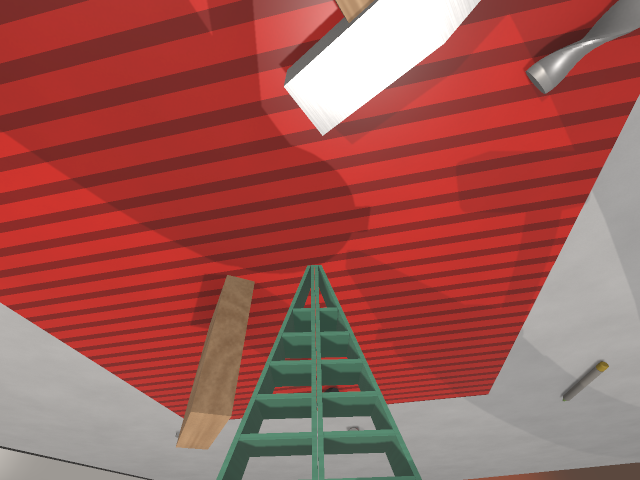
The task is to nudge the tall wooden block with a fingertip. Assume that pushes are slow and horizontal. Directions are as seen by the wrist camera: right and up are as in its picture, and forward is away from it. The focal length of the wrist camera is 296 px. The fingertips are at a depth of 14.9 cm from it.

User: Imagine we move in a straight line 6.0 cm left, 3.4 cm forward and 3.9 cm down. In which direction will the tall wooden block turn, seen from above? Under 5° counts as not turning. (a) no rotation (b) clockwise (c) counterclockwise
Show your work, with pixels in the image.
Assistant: The push goes from [314, 276] to [218, 332].
In the image, it goes mostly left.
The center of mass is at [217, 358]. Projected to the push's height, it's at [219, 349].
The push's line passes above the center of mass.
Pushing left, above the center of mass, turns it counterclockwise.
Answer: c

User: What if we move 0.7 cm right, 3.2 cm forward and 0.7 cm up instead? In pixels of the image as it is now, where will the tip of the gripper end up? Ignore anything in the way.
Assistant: [326, 258]

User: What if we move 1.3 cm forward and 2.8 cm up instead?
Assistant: [314, 222]

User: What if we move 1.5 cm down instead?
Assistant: [314, 305]
